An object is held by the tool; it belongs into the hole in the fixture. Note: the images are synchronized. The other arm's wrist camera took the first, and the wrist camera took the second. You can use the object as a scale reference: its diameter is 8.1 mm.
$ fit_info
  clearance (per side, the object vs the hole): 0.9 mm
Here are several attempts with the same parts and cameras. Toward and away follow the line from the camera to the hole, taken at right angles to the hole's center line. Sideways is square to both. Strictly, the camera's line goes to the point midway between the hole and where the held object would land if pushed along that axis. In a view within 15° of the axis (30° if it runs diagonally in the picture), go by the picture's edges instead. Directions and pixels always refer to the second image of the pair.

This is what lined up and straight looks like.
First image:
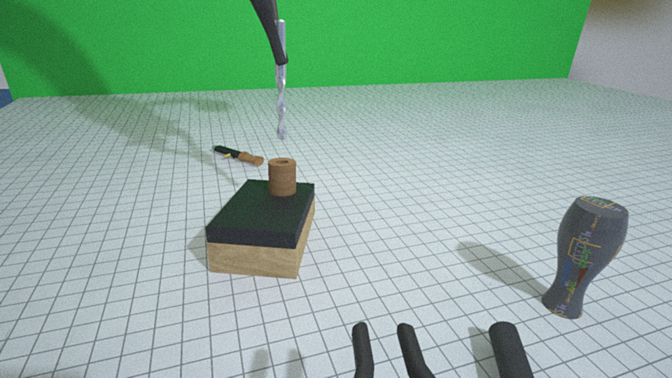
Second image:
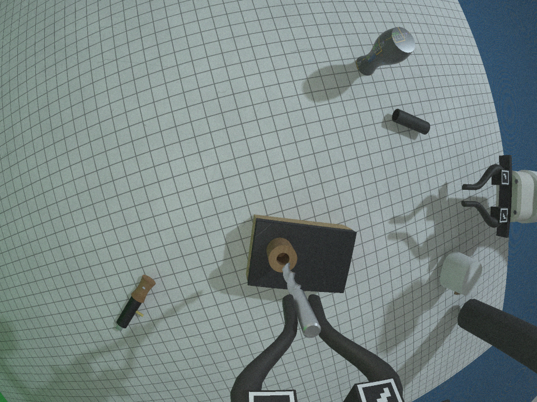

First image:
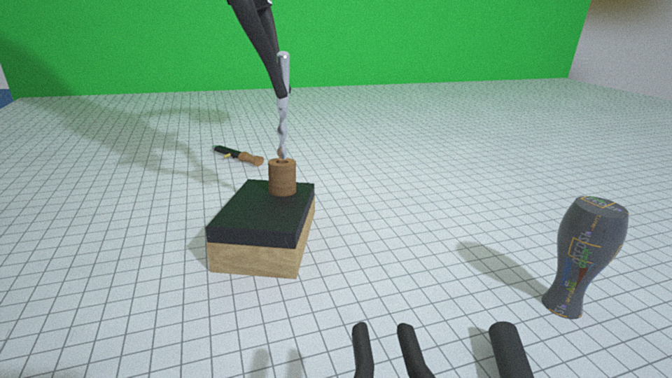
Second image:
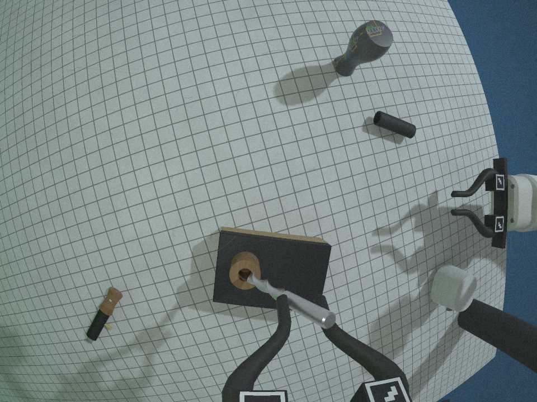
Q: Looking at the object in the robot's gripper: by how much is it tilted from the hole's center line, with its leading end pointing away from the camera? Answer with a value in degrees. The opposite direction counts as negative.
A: 4
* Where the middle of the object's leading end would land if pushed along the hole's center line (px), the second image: x=250, y=274

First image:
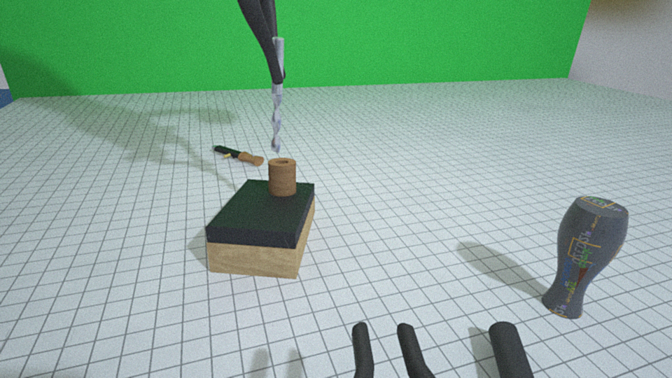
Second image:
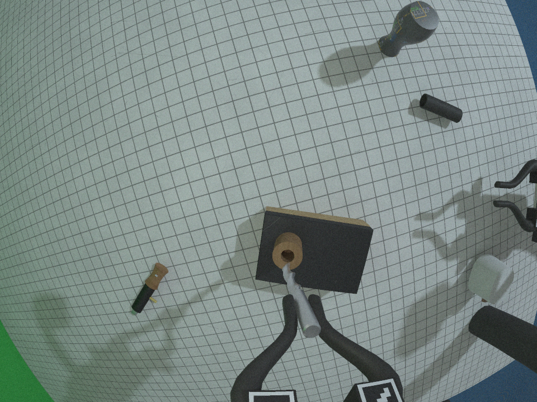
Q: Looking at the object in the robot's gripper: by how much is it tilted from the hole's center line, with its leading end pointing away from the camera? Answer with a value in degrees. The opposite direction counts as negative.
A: 4
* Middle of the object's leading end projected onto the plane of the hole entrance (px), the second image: x=286, y=262

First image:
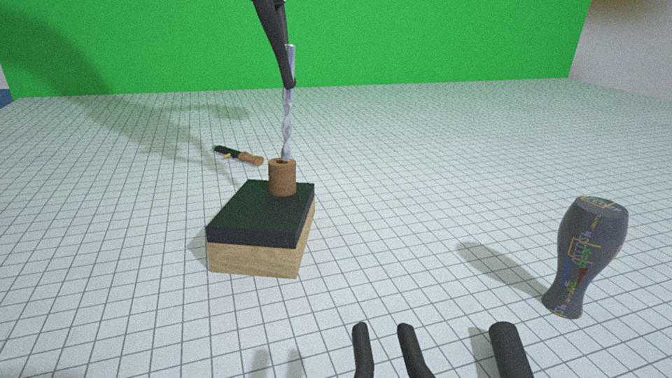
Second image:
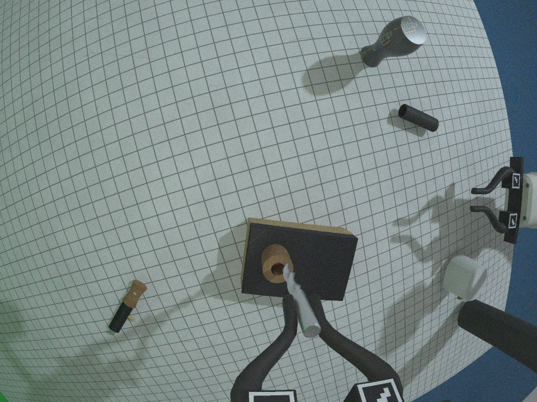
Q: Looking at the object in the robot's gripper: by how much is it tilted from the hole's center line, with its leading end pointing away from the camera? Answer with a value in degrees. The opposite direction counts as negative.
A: 3
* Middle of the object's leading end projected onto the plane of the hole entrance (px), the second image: x=285, y=265

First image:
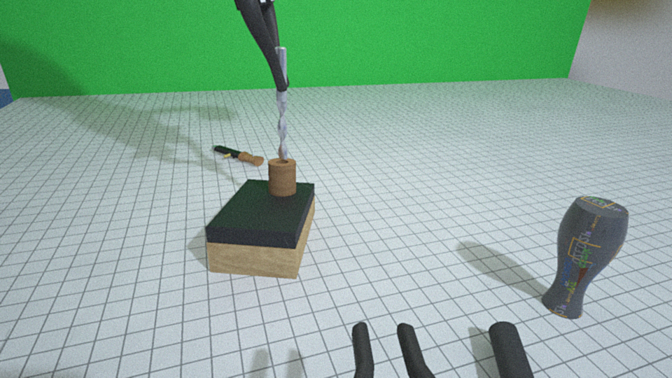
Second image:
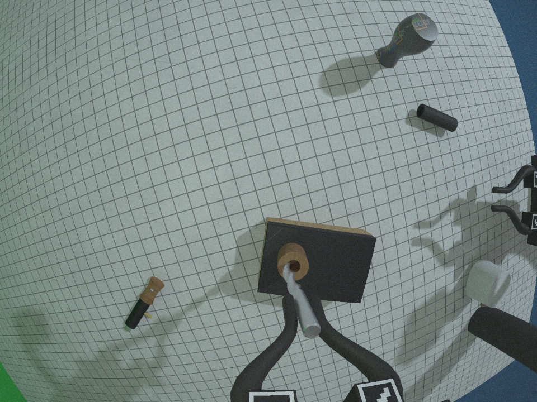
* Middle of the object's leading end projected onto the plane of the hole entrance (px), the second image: x=286, y=266
